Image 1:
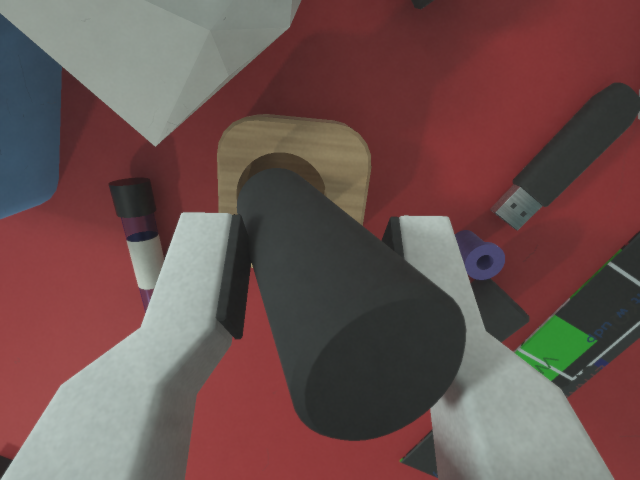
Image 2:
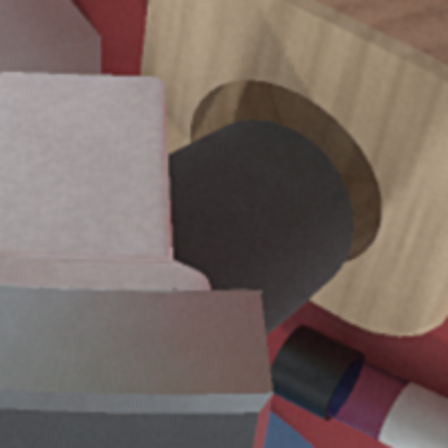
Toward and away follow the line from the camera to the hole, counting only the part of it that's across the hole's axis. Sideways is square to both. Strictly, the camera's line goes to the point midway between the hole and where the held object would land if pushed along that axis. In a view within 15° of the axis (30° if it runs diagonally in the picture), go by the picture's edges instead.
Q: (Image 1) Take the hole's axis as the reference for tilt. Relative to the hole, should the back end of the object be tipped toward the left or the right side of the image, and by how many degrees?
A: Toward the left side, 16 degrees

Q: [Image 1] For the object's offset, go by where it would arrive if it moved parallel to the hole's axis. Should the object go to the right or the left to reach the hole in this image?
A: The right

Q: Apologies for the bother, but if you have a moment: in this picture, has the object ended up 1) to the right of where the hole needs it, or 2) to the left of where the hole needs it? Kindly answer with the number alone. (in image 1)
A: 2

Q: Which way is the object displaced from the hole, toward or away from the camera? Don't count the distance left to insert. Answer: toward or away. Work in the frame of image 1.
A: away

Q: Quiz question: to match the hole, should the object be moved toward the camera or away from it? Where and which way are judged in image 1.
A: Toward it
